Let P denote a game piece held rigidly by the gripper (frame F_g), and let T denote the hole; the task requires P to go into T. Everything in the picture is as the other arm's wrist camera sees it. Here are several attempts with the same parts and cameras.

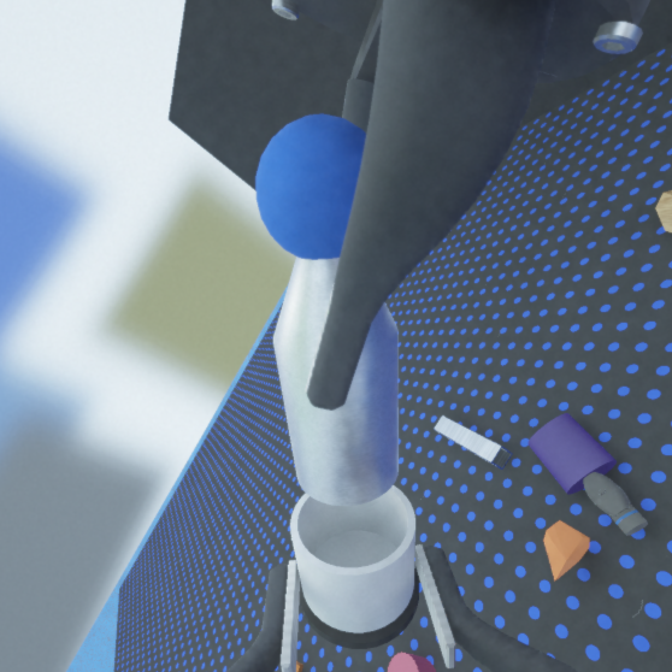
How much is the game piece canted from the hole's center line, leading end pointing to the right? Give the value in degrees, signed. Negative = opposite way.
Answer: 0
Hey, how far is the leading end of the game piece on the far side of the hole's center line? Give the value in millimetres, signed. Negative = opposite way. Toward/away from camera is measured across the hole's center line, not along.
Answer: +7.5
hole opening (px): [352, 517]
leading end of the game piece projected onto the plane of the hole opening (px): [349, 496]
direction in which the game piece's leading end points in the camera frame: [0.09, 0.87, 0.49]

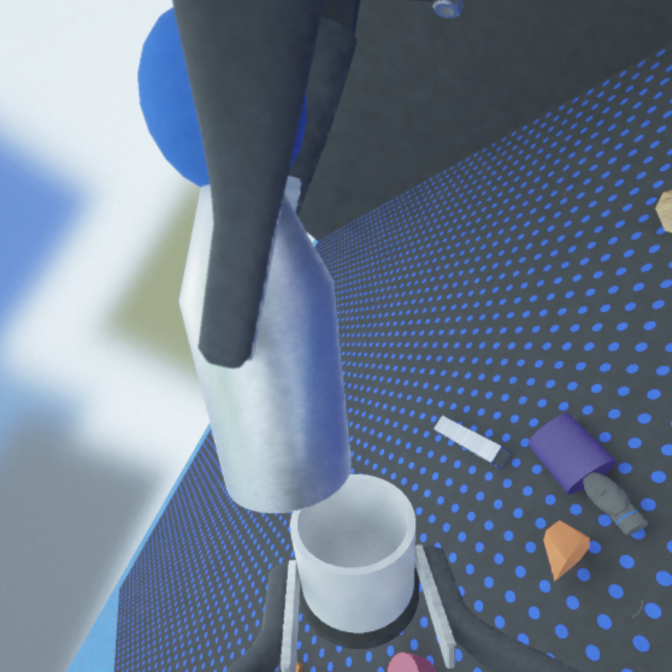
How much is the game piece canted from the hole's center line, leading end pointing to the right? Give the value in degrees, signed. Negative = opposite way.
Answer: 0
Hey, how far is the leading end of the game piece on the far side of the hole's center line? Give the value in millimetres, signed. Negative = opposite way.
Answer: -5.7
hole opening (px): [352, 517]
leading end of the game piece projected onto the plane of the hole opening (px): [303, 544]
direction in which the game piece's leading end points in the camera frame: [0.10, 0.92, 0.39]

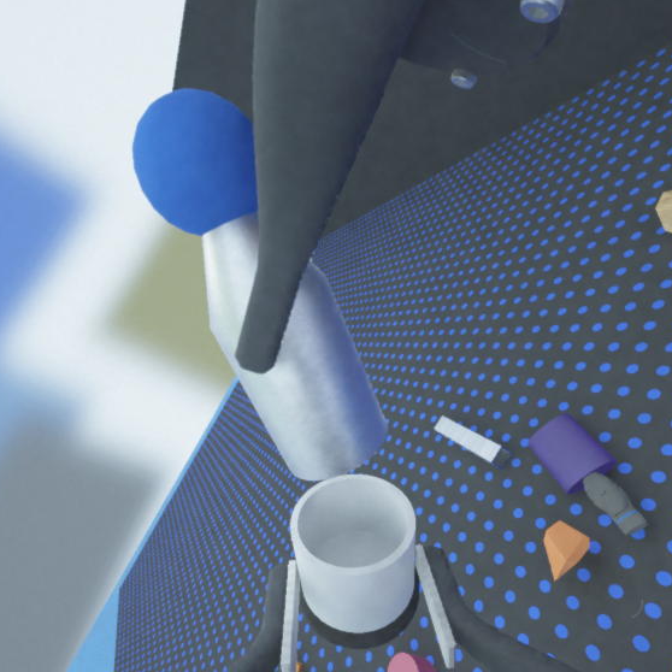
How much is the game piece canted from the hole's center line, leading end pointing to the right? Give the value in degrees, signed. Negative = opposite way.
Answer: +17
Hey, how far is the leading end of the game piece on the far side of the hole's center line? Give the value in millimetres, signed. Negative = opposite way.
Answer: +6.4
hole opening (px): [352, 517]
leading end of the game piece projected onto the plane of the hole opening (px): [343, 499]
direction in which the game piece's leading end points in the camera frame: [0.39, 0.84, 0.37]

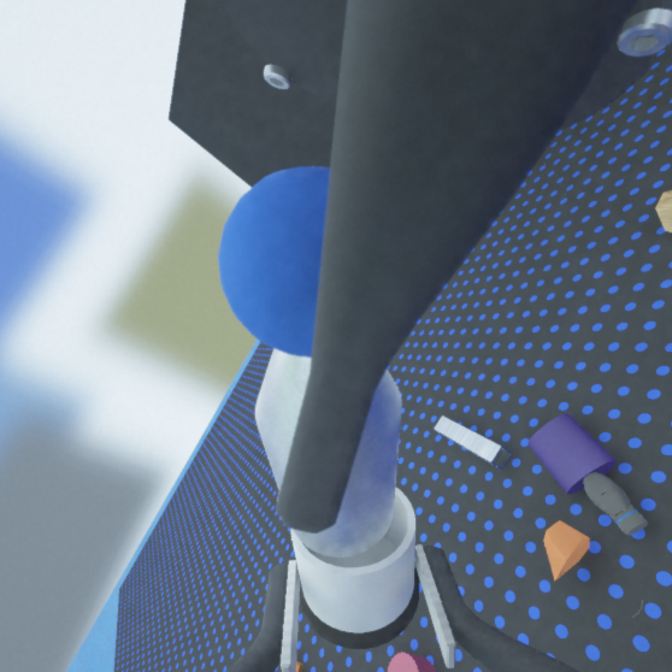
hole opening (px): [352, 517]
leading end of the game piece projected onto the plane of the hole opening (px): [342, 518]
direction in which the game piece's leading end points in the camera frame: [0.07, 0.71, 0.71]

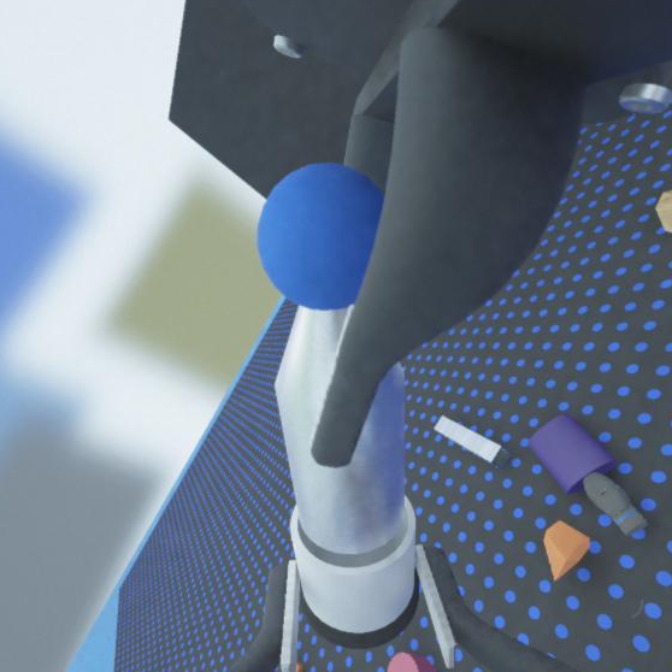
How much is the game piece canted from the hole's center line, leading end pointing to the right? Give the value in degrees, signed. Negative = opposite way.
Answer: 0
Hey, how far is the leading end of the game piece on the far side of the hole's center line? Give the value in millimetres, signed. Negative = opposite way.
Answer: 0.0
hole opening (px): [352, 517]
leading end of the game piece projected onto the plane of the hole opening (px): [352, 517]
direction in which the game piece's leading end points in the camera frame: [0.09, 0.87, 0.49]

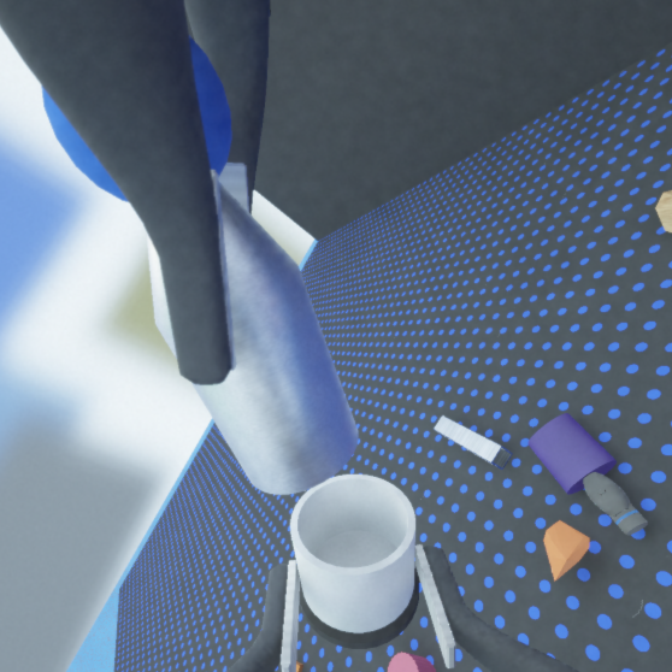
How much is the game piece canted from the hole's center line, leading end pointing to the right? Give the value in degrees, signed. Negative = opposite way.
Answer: +13
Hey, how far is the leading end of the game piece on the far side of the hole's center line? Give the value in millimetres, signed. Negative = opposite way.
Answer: 0.0
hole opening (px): [352, 517]
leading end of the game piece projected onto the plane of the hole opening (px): [314, 523]
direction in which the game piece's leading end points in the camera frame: [0.30, 0.81, 0.50]

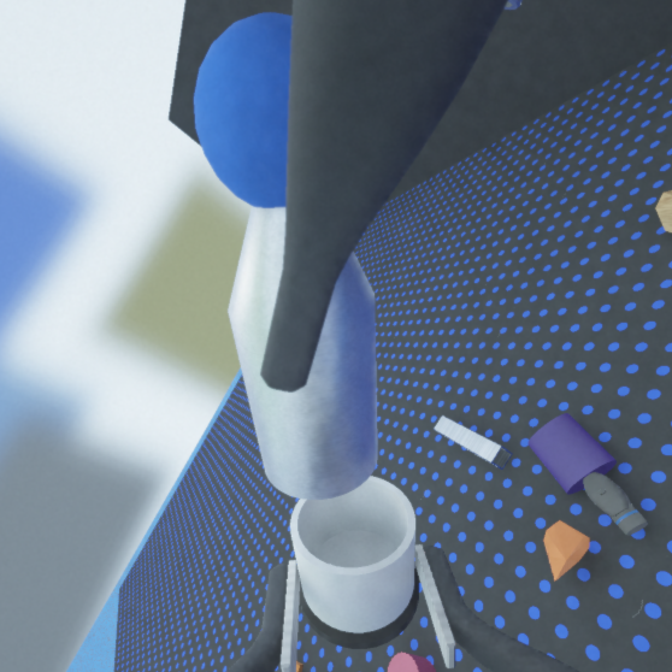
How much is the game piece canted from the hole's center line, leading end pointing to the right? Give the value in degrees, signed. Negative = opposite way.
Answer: -1
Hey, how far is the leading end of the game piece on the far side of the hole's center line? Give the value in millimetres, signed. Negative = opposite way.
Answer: +1.1
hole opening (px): [352, 517]
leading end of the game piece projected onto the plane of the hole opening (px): [328, 517]
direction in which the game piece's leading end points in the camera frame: [0.07, 0.84, 0.53]
